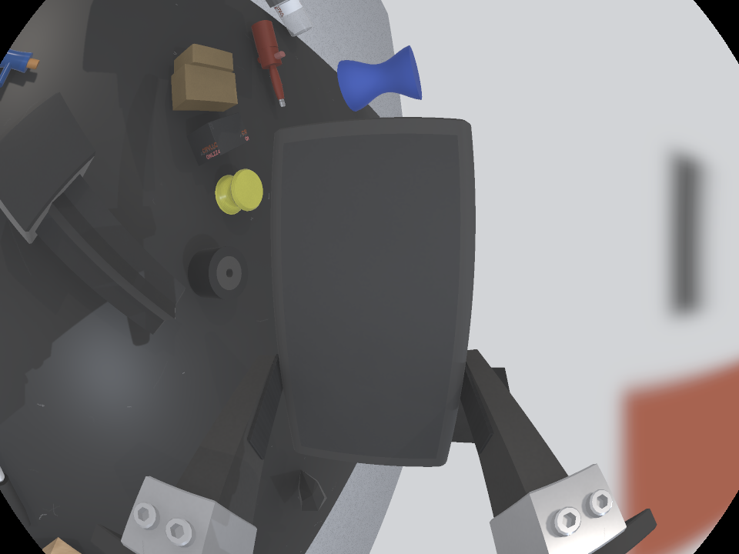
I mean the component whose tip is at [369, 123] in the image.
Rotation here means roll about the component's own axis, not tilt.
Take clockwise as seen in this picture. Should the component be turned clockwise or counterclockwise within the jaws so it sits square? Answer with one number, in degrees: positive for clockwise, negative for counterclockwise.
8

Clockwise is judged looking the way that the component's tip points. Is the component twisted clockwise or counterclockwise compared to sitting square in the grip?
counterclockwise

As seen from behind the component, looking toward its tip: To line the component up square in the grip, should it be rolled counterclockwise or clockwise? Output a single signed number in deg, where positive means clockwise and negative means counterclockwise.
8

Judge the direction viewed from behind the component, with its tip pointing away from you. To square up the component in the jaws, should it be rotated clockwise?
yes
